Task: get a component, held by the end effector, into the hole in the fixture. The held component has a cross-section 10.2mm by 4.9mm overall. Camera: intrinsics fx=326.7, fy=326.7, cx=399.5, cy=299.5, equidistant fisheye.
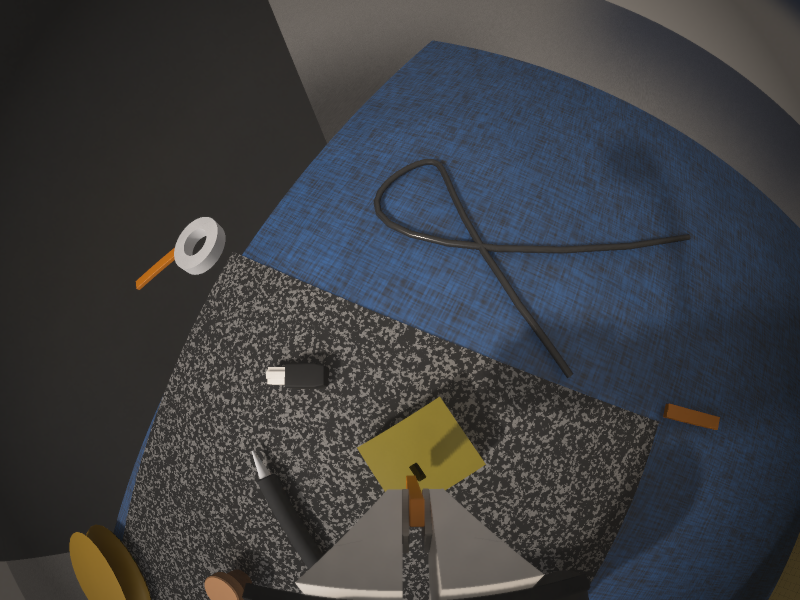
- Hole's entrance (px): (417, 472)
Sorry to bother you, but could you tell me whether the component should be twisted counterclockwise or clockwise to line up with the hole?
Counterclockwise
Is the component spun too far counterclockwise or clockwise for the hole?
Clockwise
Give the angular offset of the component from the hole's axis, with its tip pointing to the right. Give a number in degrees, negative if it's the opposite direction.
-7
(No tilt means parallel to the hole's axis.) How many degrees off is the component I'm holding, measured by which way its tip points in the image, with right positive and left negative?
-7°
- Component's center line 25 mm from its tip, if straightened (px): (405, 497)
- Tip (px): (410, 484)
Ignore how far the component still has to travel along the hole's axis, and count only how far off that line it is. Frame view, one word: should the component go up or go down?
up
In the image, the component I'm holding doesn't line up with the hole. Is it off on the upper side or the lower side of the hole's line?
lower
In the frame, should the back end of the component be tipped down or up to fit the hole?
down
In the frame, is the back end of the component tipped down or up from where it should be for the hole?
up
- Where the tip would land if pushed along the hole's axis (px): (413, 478)
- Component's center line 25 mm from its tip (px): (412, 493)
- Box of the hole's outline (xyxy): [408, 462, 426, 482]
